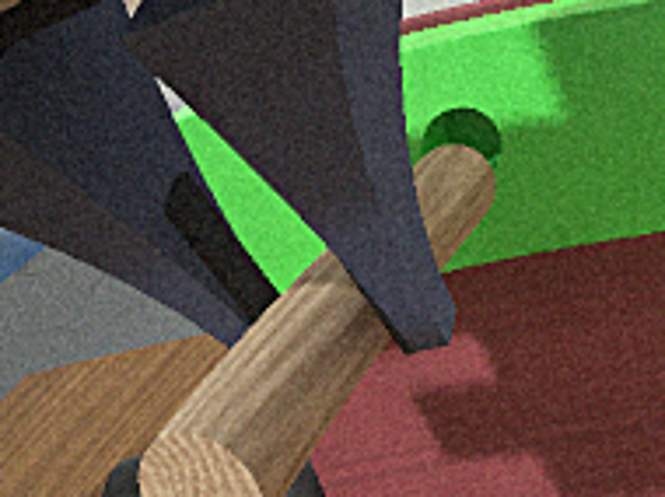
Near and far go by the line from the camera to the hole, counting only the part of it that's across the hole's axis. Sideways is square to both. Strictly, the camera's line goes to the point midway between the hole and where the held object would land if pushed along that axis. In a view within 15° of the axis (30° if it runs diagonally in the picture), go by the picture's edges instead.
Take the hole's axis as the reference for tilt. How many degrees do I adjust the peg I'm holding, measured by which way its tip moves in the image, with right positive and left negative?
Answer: -5°

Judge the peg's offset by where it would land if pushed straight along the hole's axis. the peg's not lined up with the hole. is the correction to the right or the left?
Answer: to the left

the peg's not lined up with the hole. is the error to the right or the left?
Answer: to the right
